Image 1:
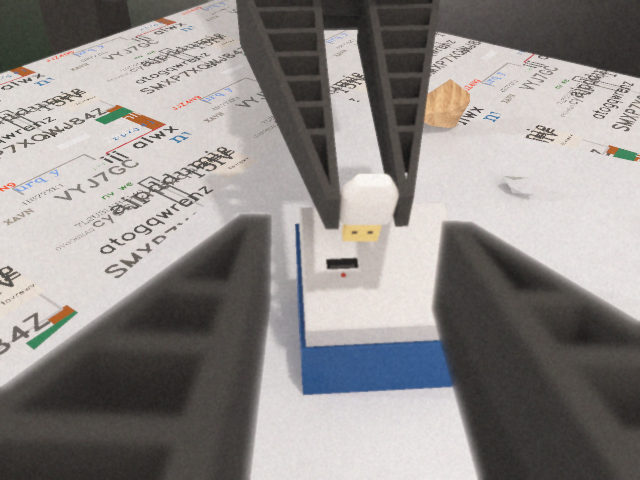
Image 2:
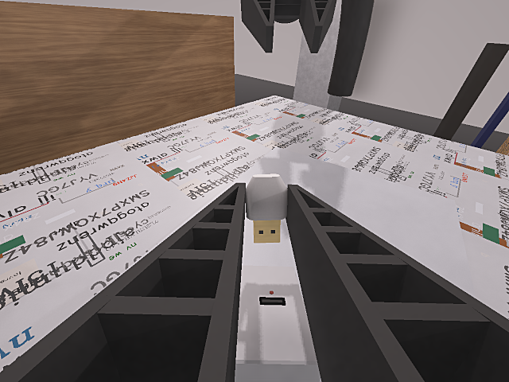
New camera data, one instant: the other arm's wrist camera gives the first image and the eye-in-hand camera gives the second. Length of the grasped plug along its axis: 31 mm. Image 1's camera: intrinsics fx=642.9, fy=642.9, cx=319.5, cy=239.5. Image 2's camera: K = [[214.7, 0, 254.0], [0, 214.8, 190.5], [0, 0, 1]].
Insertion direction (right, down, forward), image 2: [-0.04, 0.95, 0.29]
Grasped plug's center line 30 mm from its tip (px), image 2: [266, 177]
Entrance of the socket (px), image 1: [342, 263]
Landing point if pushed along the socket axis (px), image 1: [353, 276]
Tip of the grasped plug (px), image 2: [266, 240]
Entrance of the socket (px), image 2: [272, 301]
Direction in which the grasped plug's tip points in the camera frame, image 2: [0.03, 0.95, 0.32]
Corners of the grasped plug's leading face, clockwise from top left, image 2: [253, 238], [279, 237], [280, 242], [253, 243]
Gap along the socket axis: 28.7 mm

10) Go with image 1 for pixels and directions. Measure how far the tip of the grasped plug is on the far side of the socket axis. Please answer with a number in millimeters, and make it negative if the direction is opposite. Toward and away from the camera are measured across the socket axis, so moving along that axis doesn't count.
-5.2

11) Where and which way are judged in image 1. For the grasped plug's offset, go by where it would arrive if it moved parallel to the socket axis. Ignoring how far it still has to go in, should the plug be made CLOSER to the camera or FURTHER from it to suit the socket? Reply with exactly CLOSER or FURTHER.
FURTHER
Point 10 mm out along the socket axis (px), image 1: [343, 250]
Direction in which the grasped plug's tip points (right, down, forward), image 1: [-0.09, 0.55, 0.83]
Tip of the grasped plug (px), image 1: [359, 236]
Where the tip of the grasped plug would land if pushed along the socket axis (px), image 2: [263, 291]

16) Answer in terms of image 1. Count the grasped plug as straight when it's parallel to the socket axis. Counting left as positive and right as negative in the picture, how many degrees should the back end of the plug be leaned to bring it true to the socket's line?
3°

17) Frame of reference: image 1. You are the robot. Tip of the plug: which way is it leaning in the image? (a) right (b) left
b

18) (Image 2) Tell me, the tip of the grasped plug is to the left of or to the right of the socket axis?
Left

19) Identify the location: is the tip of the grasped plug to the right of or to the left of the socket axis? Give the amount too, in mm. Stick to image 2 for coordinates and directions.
Left, 4.6 mm
